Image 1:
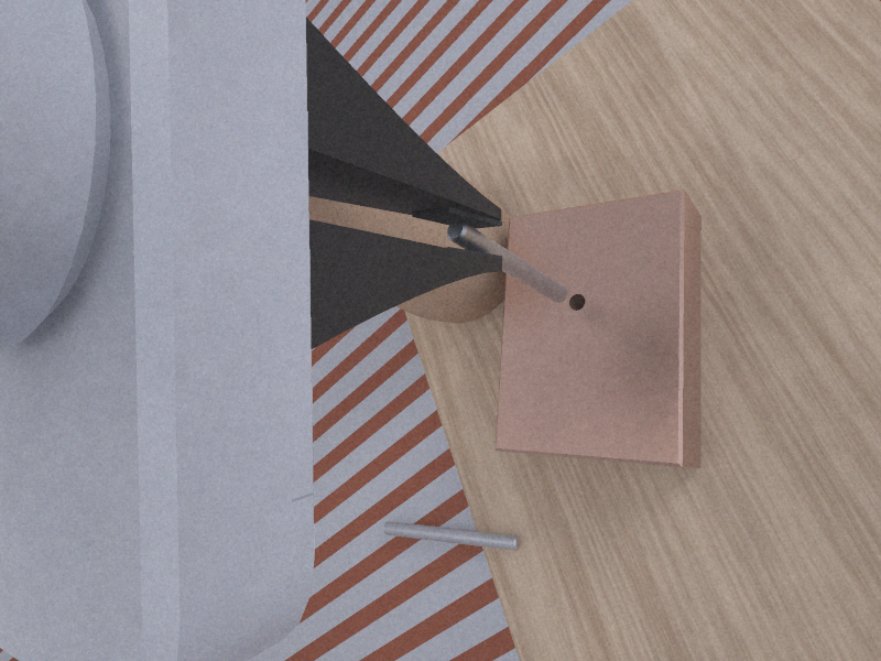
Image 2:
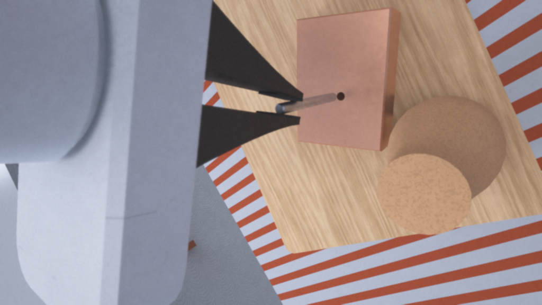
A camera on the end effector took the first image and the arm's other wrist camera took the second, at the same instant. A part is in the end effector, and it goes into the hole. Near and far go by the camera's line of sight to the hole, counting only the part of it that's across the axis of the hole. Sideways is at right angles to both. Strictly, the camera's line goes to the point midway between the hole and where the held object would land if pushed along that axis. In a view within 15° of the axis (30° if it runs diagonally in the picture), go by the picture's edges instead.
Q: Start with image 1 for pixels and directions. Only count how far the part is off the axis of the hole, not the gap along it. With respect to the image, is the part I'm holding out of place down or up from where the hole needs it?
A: down
